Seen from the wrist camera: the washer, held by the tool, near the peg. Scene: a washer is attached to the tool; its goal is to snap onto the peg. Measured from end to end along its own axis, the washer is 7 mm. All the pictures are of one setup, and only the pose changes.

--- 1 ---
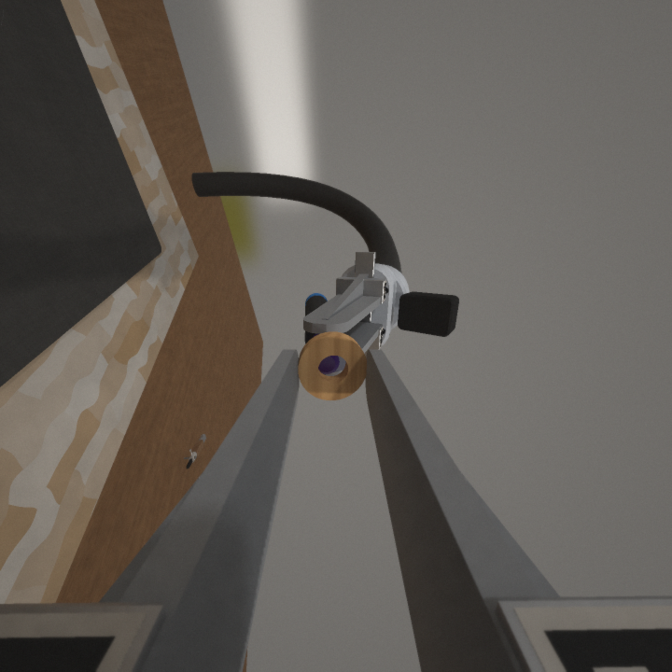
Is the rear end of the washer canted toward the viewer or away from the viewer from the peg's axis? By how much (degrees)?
2° toward

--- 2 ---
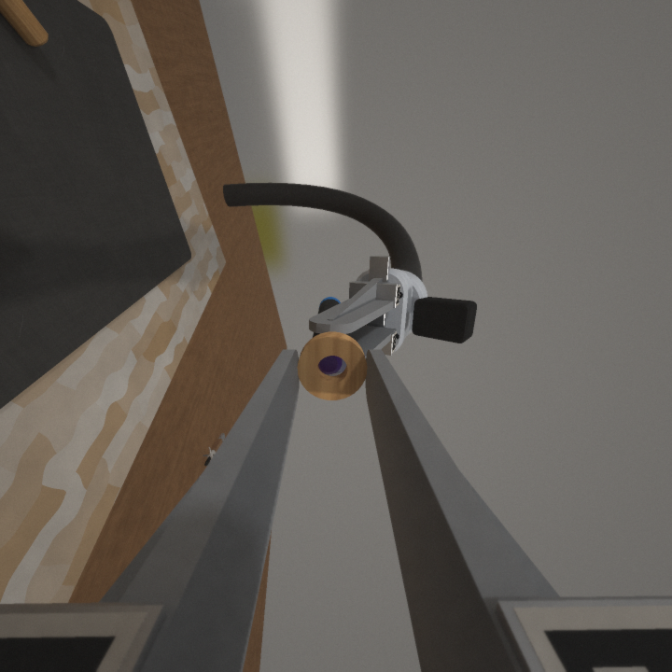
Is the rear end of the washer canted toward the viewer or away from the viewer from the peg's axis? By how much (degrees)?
0°

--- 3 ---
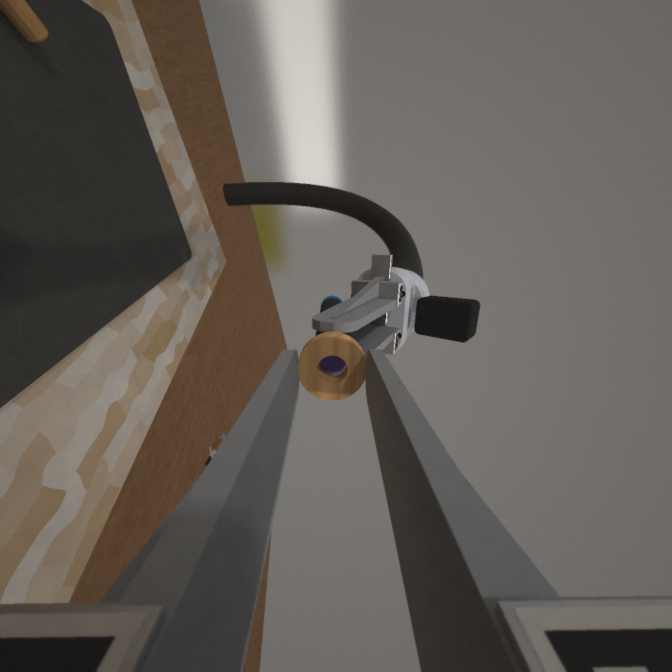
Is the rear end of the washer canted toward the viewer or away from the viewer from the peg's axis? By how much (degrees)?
0°

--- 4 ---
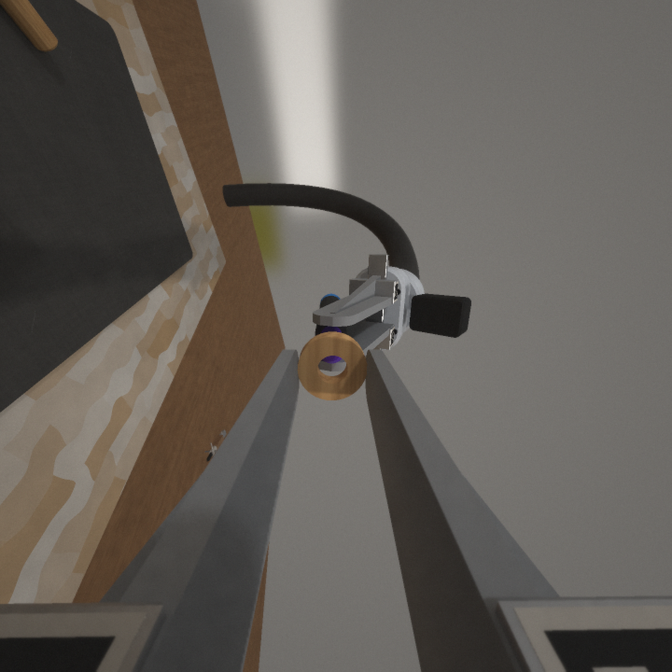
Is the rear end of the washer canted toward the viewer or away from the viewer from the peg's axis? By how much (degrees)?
0°

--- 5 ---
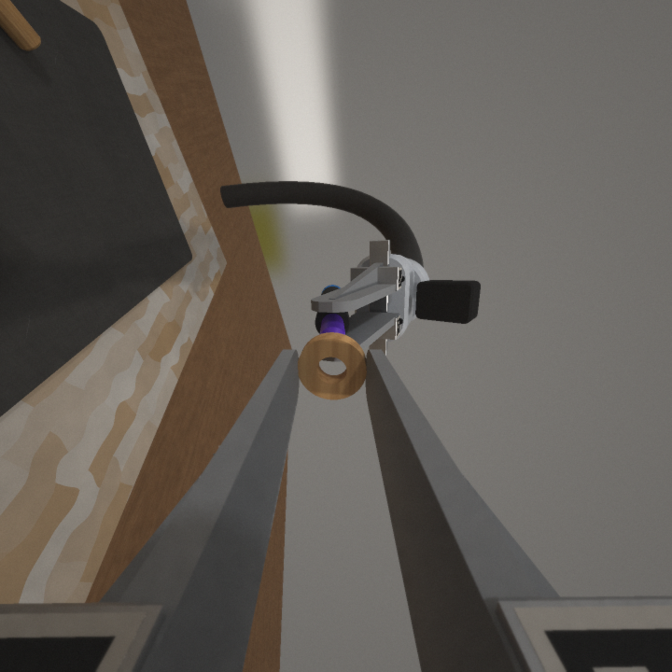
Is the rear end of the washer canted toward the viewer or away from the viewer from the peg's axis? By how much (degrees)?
5° away

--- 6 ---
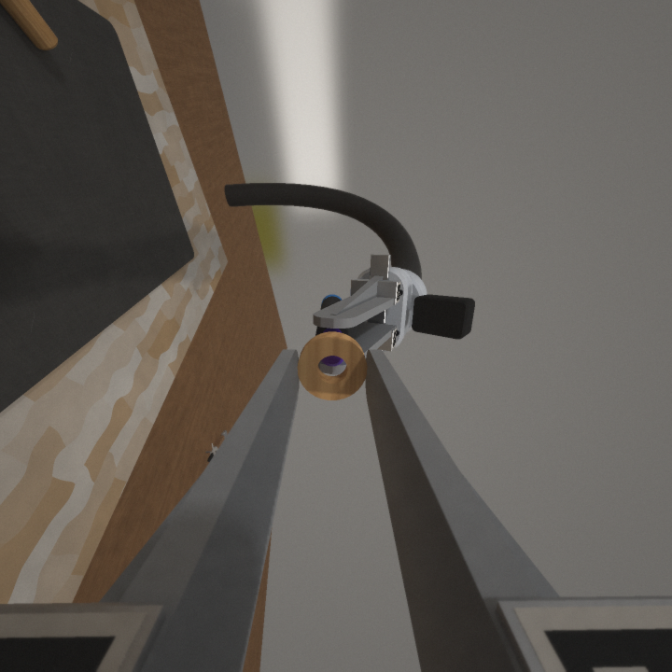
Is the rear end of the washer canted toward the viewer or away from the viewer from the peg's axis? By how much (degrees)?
0°

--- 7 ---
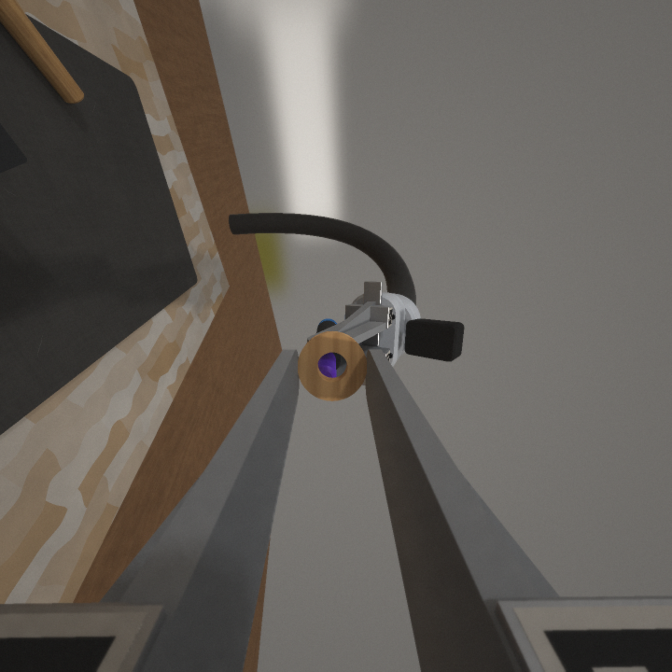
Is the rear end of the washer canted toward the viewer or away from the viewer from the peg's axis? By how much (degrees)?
7° toward

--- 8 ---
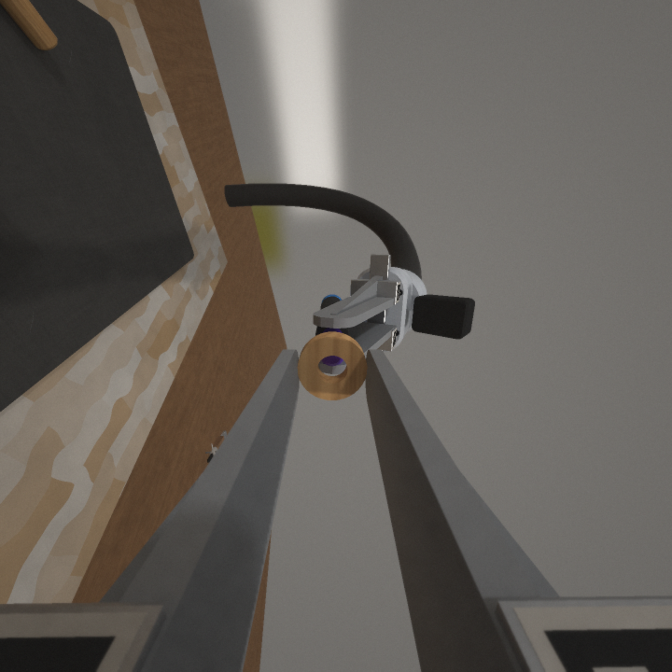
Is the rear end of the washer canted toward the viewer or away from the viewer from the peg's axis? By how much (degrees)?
0°
